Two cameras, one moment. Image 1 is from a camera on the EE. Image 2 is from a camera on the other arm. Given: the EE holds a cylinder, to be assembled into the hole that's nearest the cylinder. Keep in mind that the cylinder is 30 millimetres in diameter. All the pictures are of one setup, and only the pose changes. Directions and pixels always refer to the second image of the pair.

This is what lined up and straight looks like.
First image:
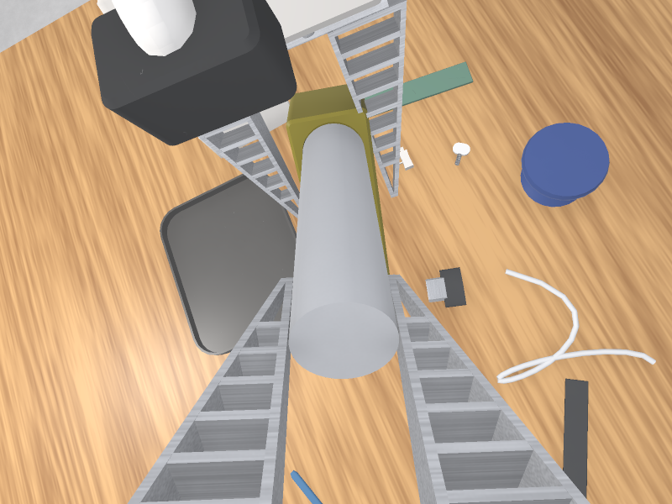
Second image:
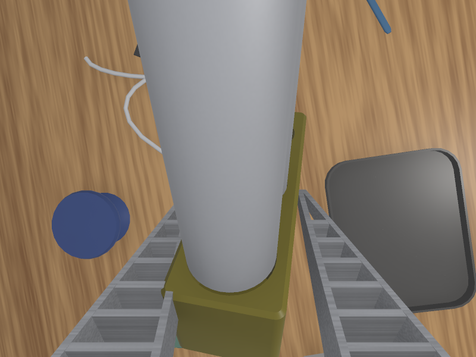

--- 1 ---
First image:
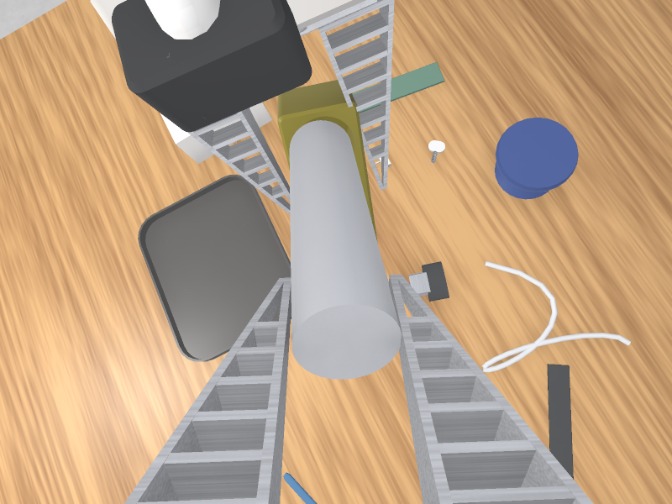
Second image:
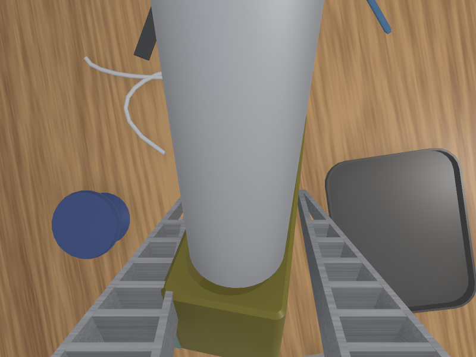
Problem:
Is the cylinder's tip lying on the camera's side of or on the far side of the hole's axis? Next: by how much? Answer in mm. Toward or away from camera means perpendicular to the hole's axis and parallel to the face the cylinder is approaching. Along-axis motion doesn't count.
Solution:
2.2 mm to the camera's side

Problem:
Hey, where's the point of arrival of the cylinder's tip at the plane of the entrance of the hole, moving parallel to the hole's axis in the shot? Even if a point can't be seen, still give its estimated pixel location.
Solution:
(237, 258)

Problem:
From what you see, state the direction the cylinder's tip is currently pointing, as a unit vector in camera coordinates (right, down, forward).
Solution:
[-0.01, 0.76, 0.65]

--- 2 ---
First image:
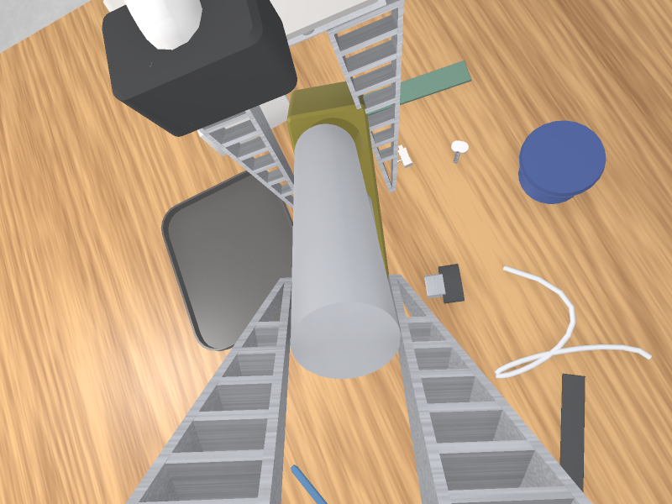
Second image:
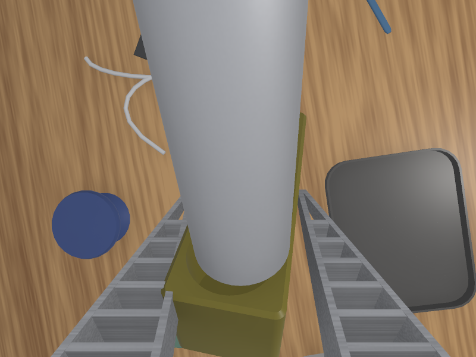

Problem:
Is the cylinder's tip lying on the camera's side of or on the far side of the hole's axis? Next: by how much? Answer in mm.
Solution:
1.7 mm to the camera's side

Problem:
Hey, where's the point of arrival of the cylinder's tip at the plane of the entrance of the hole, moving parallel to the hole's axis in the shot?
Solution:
(242, 256)

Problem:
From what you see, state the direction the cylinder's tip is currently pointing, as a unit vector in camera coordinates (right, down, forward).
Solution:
[0.05, 0.75, 0.66]

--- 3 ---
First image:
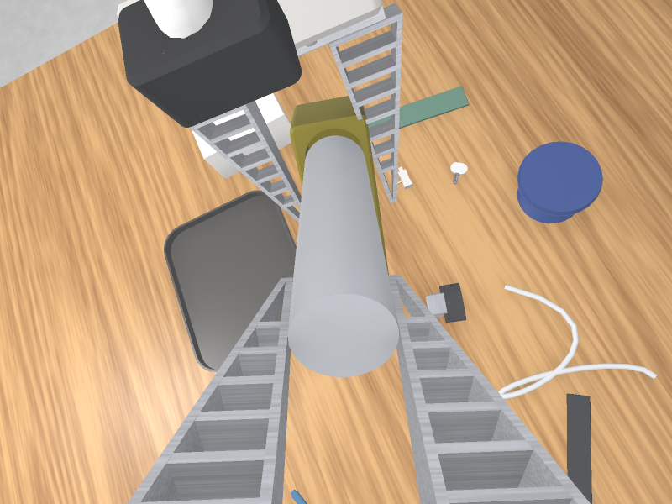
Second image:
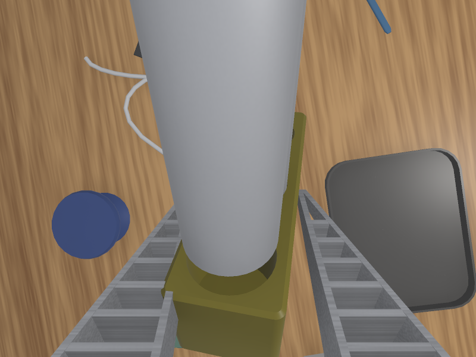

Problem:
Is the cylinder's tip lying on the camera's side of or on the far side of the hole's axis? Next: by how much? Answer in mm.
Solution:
0.0 mm

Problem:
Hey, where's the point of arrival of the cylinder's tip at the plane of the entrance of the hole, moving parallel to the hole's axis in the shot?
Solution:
(231, 253)

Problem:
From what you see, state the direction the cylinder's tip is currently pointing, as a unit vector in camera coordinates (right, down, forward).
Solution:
[0.01, 0.74, 0.67]

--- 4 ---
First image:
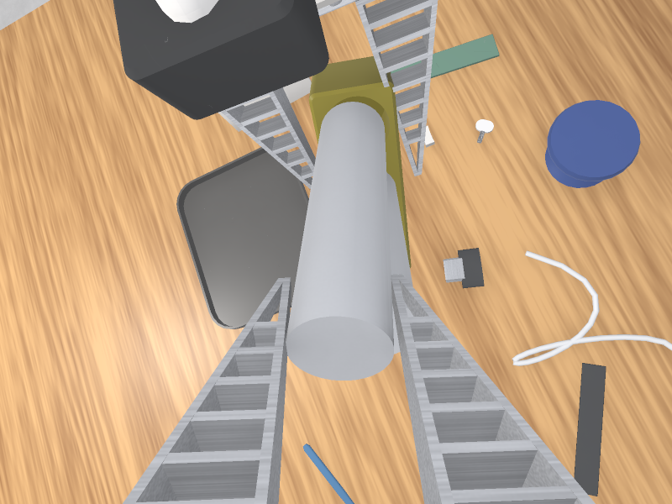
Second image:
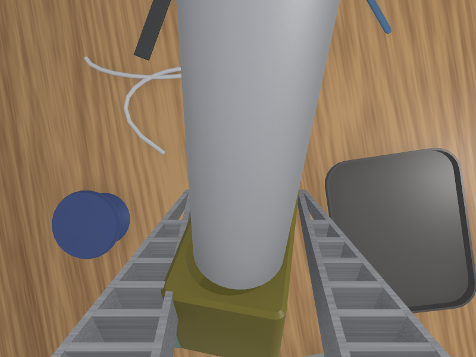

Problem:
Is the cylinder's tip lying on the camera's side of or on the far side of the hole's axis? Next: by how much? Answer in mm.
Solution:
0.2 mm to the far side

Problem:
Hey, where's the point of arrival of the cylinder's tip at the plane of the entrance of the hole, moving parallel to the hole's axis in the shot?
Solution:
(238, 252)

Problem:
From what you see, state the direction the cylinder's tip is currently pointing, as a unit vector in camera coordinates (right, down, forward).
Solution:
[-0.05, 0.77, 0.64]
